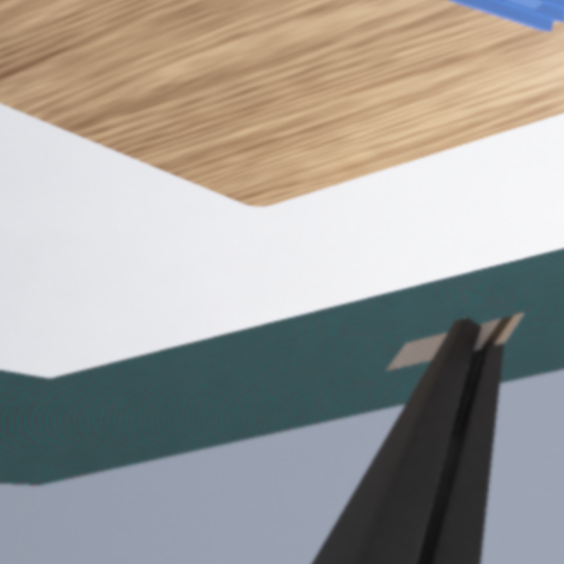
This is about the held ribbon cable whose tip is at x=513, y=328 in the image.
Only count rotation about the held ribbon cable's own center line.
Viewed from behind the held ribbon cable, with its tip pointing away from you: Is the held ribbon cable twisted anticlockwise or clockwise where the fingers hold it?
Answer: anticlockwise
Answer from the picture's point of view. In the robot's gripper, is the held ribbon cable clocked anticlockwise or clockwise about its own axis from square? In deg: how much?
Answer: clockwise, 15.8°
